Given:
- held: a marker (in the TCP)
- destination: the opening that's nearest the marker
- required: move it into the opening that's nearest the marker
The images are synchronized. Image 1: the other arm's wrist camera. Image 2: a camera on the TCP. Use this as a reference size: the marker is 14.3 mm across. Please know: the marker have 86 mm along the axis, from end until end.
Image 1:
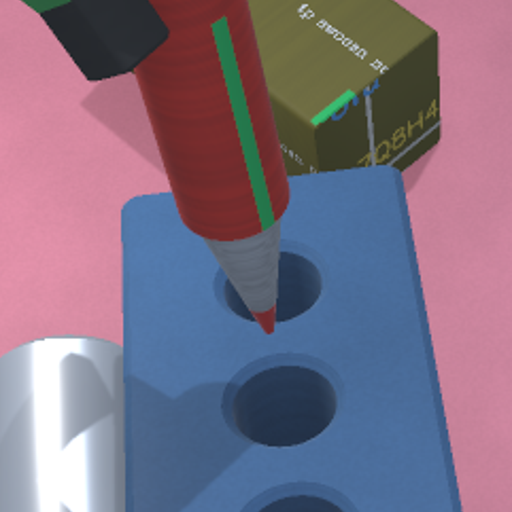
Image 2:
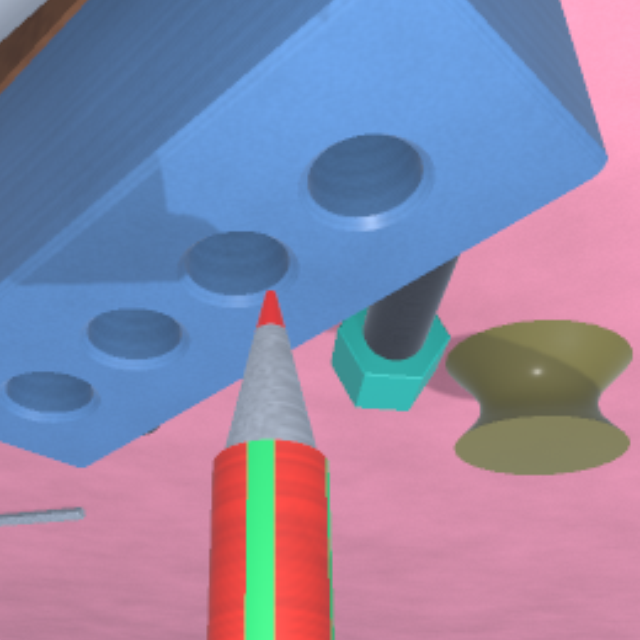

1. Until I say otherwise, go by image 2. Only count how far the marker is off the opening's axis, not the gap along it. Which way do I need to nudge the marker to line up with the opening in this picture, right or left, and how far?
Left, 4.4 mm
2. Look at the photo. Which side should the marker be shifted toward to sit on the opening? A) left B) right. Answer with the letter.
A
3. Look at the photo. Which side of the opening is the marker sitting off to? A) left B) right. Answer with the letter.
B
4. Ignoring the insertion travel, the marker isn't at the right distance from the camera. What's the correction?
Move it farther from the camera.
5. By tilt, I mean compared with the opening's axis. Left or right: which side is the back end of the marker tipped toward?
Left
